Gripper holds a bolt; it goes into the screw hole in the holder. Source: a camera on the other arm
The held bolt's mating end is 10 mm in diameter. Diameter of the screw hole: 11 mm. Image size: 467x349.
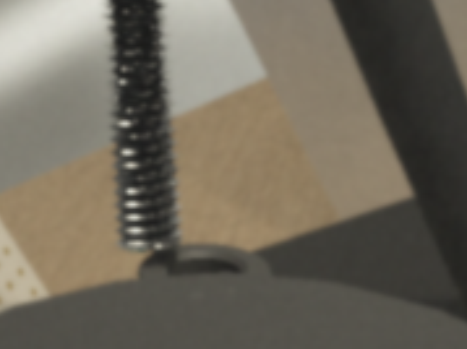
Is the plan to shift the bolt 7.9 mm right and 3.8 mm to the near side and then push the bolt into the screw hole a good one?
No. Tilt the bolt's tail end 3° right and 8° to the near side, pivoting on its tip. Then make that move, and push it straight in.
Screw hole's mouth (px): (204, 266)
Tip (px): (150, 244)
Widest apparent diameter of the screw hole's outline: 76 px
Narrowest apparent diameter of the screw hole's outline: 30 px
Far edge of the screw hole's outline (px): (203, 252)
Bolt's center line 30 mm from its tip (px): (137, 38)
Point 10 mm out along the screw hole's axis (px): (204, 200)
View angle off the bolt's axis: 77°
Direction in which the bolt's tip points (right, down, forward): [0.06, 0.98, 0.19]
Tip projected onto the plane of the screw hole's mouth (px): (150, 256)
